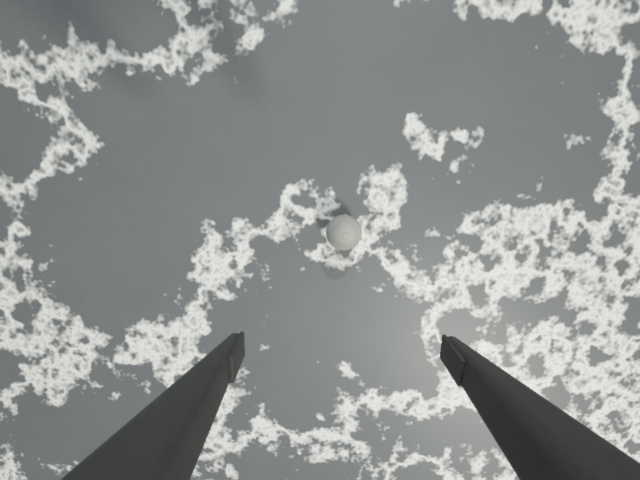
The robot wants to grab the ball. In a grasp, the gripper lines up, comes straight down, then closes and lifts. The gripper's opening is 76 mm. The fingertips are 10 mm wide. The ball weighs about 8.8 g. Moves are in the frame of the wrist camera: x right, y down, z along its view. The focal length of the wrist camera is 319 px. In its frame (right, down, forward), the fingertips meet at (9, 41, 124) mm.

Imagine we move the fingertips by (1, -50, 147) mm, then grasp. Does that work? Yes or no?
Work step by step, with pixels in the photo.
Open fingertips: (286, 228) and (376, 229)
Their height above the table: 17 mm
Way in: clear.
The fingers overlap it by 13 mm from their tips.
Width at the pads: 29 mm
Once gripped, the pads press on it about 10° from head-on.
Weight: about 8.8 g
Center of mass: (343, 232), 3 mm horizontally from the middle of where it's gripped
The pads can hold that.
Answer: Yes
